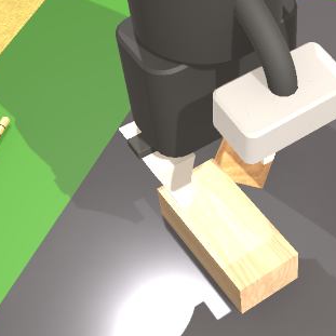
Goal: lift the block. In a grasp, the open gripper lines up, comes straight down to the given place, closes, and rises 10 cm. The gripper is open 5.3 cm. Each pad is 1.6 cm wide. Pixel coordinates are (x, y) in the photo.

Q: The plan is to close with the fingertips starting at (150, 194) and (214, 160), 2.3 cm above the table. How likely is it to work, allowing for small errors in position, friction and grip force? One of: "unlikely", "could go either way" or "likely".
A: likely
